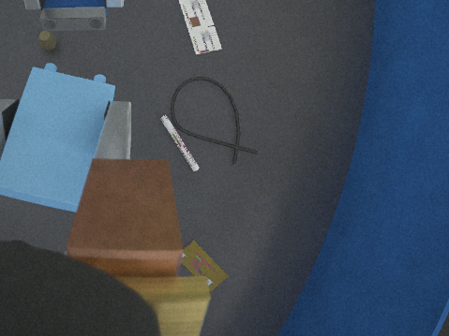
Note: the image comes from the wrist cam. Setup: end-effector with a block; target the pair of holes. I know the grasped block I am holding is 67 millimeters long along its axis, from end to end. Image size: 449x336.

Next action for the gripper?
Swing the block's tail end 5° to the right and 4° further from the camera, pivoting on its tip. Roll it 15° anticlockwise, as seen from its tail end. Shift the block 6.0 mm to the left and 5.2 mm nearer to the camera. Then slide it straight in.
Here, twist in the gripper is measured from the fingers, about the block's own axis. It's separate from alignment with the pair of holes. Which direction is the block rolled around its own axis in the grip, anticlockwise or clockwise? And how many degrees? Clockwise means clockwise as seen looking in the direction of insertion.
Clockwise, 15°
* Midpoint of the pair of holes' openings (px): (72, 24)
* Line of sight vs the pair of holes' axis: 46°
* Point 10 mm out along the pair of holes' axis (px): (69, 37)
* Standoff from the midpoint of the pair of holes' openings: 26.9 mm
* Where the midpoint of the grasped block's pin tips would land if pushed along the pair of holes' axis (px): (82, 32)
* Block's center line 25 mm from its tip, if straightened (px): (69, 115)
